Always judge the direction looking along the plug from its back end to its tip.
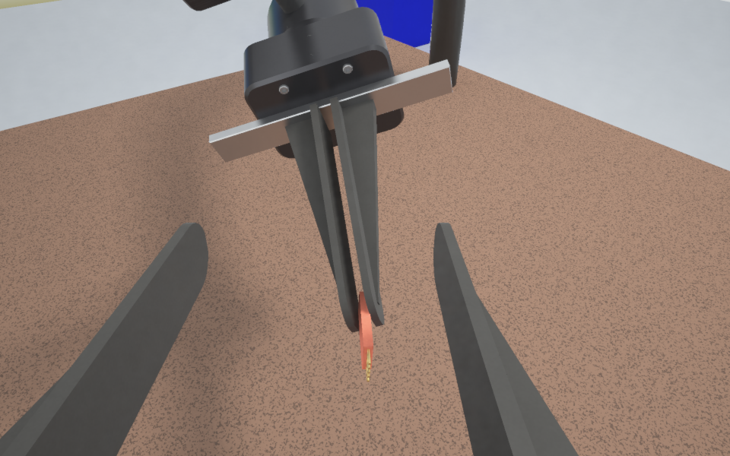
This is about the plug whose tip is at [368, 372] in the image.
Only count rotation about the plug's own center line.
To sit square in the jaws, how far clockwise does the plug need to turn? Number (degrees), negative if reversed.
19
